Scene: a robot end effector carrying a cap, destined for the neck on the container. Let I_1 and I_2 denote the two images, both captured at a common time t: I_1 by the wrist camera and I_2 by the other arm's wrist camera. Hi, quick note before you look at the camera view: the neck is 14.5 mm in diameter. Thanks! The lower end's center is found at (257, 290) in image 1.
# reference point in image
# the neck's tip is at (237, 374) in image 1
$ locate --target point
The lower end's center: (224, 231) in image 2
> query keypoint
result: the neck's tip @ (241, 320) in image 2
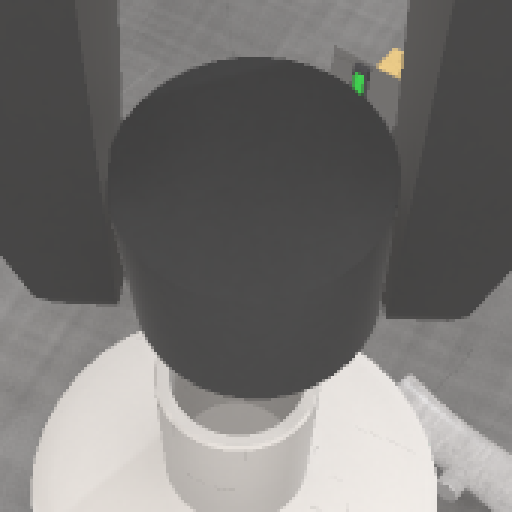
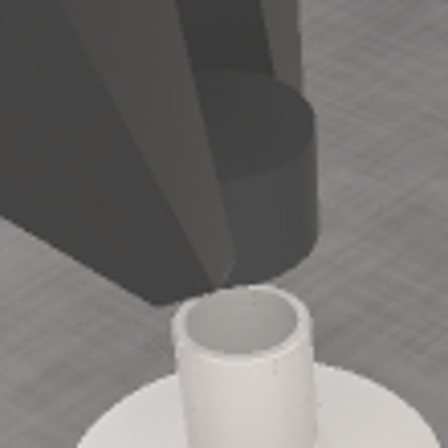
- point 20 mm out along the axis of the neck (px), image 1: (239, 200)
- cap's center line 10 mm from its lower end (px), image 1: (253, 195)
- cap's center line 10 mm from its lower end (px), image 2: (216, 141)
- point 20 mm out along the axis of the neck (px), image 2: (224, 139)
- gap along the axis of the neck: 9.3 mm
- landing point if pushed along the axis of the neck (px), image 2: (232, 311)
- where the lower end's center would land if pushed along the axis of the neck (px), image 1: (254, 360)

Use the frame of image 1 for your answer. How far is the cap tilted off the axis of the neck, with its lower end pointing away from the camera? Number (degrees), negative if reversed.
2

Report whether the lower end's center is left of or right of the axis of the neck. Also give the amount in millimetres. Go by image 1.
1.4 mm right

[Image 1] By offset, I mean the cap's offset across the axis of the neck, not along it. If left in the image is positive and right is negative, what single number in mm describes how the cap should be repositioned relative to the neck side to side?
+1.4 mm

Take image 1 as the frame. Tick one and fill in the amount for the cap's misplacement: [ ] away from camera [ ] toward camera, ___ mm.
Away from camera, 1.5 mm

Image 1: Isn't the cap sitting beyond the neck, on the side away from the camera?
Yes

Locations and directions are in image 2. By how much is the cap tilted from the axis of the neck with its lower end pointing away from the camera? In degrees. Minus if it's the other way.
4
